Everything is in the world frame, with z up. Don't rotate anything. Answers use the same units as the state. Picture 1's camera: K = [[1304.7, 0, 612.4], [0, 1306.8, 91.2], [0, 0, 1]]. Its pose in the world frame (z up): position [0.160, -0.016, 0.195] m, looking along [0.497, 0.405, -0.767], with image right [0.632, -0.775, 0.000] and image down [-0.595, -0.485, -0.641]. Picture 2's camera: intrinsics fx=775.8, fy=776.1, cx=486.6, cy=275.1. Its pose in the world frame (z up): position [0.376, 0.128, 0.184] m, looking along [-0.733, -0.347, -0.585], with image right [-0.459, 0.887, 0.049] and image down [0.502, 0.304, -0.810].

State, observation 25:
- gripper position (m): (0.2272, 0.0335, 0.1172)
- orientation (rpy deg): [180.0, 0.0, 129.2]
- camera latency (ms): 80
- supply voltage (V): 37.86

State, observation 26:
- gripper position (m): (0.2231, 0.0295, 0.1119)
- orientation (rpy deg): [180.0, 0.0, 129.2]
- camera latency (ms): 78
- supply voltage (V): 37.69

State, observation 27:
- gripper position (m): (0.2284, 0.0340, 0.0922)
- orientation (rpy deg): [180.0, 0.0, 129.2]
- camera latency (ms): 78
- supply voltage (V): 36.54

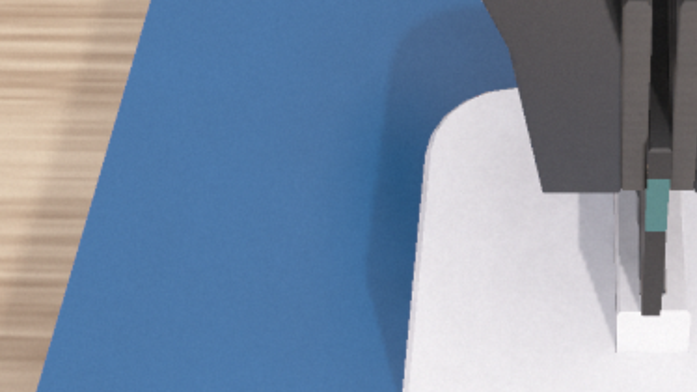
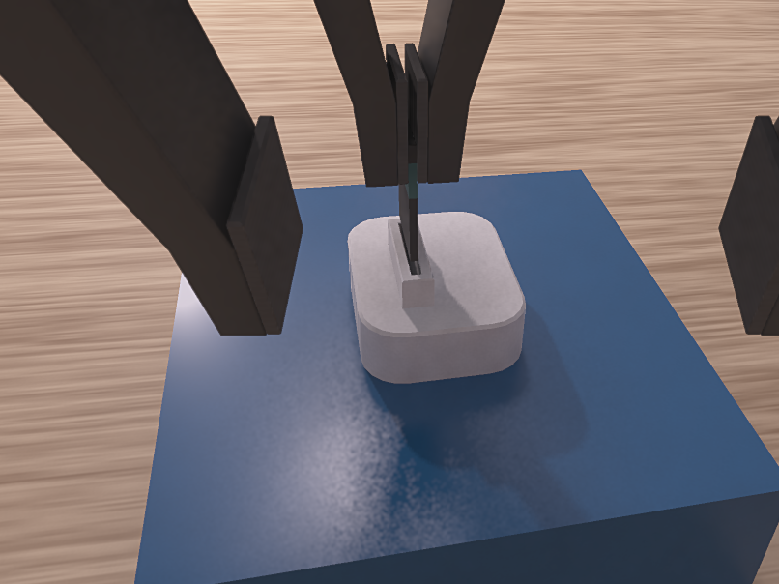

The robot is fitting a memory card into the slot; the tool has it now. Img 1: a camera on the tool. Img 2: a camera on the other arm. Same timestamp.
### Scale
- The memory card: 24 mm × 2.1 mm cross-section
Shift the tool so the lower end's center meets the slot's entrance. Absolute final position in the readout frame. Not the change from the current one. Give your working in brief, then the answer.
Now at (0.2284, 0.0340, 0.0922)
Move by (0.0027, 0.0021, -0.0007)
x: 0.2284 + 0.0027 = 0.2311
y: 0.0340 + 0.0021 = 0.0361
z: 0.0922 - 0.0007 = 0.0915
Answer: (0.2311, 0.0361, 0.0915)
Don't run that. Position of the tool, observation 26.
(0.2231, 0.0295, 0.1119)
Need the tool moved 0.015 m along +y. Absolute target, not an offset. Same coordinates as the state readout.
(0.2284, 0.0490, 0.0922)
